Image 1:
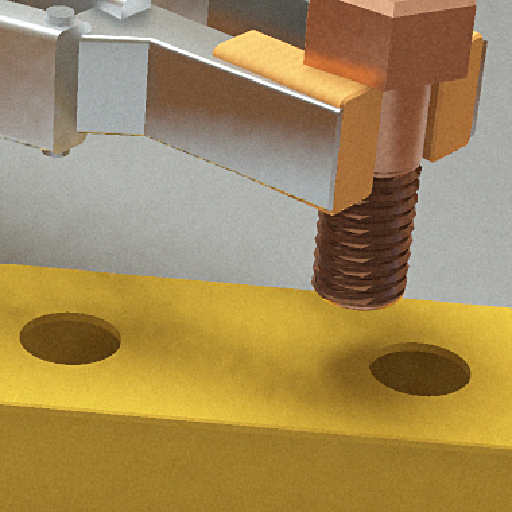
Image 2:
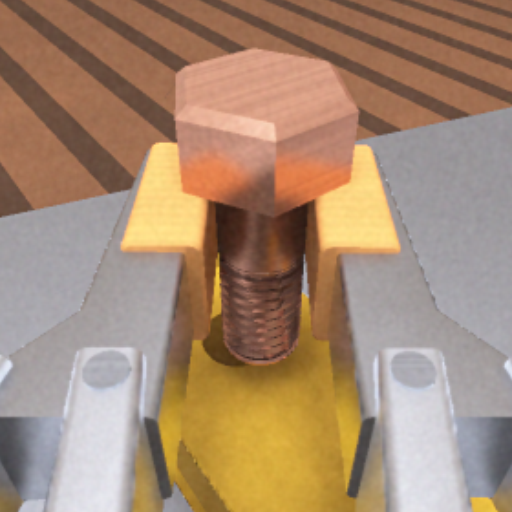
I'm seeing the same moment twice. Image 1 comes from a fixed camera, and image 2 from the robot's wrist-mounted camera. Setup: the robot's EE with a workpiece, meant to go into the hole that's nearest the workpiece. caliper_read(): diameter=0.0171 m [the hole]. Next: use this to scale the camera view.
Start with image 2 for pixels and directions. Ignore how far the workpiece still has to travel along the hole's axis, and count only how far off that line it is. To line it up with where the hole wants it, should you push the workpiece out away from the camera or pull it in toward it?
Push out

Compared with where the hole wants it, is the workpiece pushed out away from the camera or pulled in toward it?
Pulled in
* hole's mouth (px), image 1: (419, 368)
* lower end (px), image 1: (358, 288)
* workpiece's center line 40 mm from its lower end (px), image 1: (383, 63)
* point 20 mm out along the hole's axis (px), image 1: (433, 263)
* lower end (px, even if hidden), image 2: (260, 335)
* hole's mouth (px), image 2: (238, 336)
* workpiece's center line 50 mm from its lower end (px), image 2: (262, 115)
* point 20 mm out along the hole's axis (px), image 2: (236, 274)
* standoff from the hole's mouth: 13.1 mm
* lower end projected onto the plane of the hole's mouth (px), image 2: (260, 374)
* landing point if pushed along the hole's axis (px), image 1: (350, 356)
